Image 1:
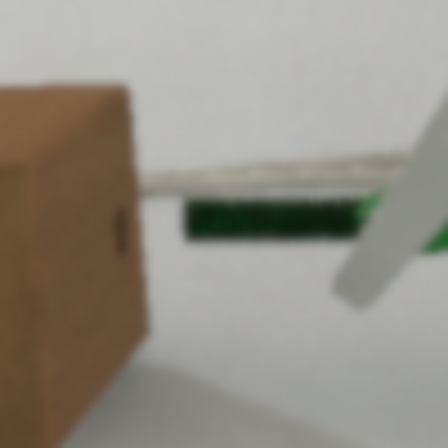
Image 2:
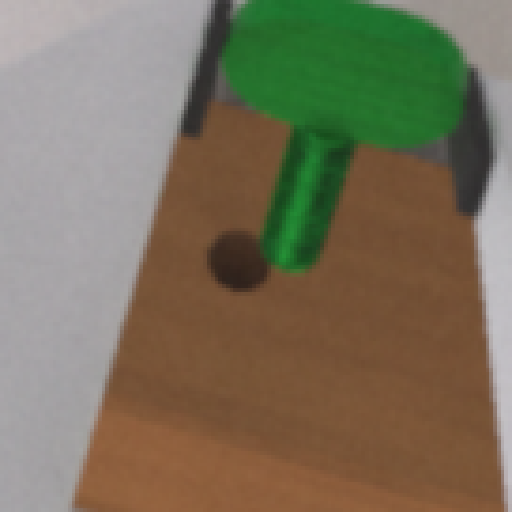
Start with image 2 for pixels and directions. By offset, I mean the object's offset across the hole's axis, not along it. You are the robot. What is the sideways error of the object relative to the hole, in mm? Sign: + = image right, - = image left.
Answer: +3.4 mm
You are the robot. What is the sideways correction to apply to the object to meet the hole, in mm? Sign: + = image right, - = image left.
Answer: -3.4 mm
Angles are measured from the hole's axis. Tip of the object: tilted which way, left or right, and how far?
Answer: 2° to the right
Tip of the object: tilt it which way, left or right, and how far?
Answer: 2° to the left
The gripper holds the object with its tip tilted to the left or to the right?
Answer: The tip is tilted to the right.
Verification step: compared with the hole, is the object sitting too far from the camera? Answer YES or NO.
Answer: NO
